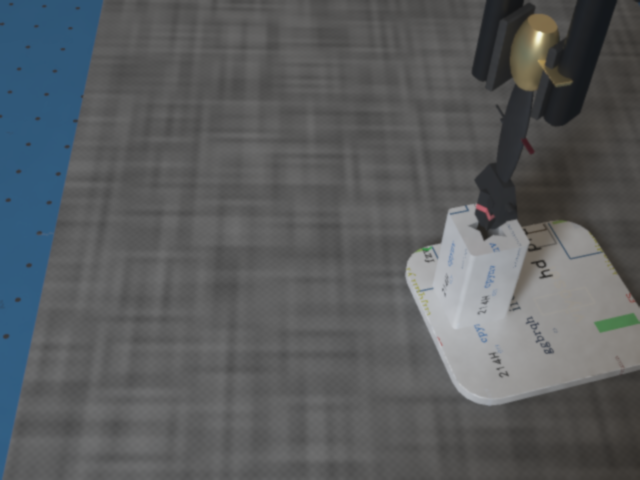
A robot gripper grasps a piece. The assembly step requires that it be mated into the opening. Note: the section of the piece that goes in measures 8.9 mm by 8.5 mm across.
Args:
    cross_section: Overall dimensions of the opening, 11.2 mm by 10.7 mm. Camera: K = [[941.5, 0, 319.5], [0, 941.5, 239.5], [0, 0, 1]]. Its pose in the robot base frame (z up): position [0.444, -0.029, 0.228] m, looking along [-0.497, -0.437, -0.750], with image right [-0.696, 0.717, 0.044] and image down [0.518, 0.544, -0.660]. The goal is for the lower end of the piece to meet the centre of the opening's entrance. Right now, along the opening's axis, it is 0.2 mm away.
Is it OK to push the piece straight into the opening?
Yes. It's lined up and straight, so guide it straight in.

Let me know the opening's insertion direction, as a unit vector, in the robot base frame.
[0.00, 0.00, -1.00]

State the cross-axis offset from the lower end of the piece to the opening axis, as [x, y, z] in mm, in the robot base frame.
[0.0, 0.1, 0.0]

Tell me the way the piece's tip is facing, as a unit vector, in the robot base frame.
[0.00, 0.00, -1.00]

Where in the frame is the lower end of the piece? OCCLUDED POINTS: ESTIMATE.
(488, 226)

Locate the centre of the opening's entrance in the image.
(488, 226)

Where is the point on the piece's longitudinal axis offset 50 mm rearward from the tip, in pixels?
(525, 86)

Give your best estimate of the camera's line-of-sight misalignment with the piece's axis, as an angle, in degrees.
44°

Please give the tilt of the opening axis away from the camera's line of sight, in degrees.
44°

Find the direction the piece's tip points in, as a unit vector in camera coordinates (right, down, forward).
[-0.05, 0.66, 0.75]

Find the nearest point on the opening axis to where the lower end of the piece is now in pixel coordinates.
(488, 226)

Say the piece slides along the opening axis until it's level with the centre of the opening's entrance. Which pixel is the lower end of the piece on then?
(488, 226)
